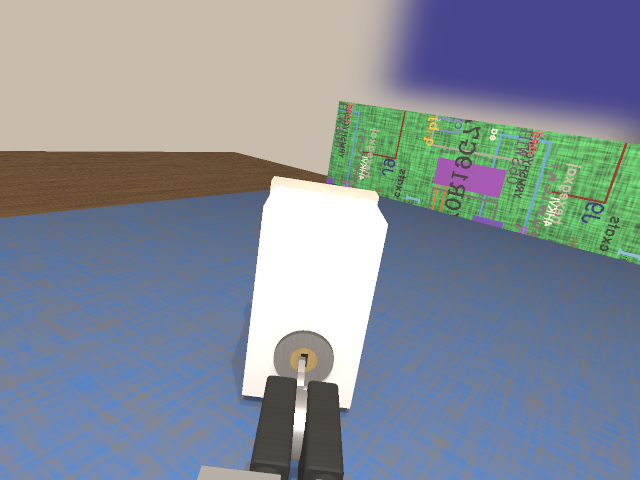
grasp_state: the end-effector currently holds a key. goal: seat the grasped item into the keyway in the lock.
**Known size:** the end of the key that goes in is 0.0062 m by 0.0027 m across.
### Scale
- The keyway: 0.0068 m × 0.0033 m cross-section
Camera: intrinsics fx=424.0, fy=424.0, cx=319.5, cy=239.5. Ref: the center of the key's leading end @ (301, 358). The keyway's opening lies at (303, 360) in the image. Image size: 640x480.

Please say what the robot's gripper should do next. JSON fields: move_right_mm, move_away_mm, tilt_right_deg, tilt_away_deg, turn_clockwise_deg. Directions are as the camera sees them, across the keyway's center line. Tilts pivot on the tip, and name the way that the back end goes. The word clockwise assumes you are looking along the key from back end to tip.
{"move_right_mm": 0.9, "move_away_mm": 7.2, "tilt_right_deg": 0, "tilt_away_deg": 0, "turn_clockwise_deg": 0}
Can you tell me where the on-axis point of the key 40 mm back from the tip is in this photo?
(296, 427)
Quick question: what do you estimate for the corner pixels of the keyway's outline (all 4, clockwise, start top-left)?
(301, 353), (308, 354), (306, 367), (298, 366)
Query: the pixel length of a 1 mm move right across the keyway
2.2
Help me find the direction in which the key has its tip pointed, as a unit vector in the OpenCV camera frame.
[0.00, -0.30, 0.95]
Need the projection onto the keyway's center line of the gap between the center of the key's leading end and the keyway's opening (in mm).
9.8 mm
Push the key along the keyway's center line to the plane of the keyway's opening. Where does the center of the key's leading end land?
(302, 345)
